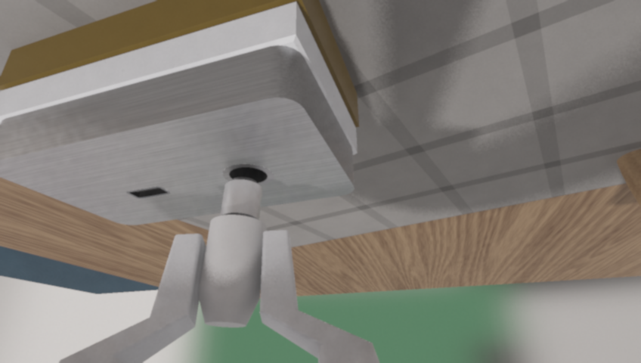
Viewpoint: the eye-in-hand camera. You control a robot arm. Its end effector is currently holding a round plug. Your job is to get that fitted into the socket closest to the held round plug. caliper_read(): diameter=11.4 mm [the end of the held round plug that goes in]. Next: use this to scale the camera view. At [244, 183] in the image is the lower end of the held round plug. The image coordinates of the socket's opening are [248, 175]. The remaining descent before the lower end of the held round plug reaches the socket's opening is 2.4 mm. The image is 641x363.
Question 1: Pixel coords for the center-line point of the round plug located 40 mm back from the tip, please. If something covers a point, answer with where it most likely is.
[226, 318]
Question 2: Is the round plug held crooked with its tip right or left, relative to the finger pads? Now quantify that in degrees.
right, 5°
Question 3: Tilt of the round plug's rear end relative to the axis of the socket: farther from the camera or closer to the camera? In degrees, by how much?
closer, 2°
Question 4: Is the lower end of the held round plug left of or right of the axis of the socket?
left
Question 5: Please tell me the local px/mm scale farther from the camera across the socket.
1.4
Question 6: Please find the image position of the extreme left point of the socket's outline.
[229, 174]
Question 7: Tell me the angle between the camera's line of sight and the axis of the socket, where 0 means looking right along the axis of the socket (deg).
64°
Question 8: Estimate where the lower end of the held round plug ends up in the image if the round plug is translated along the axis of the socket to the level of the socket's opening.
[245, 176]
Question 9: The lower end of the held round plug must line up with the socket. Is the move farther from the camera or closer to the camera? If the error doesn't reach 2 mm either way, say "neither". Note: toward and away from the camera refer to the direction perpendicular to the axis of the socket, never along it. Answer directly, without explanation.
neither
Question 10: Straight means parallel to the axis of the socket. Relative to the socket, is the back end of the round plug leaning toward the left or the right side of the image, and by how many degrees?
Toward the left side, 3 degrees
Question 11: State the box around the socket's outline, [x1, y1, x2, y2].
[229, 166, 267, 183]
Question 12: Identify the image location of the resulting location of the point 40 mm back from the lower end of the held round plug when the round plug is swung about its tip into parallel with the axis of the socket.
[234, 319]
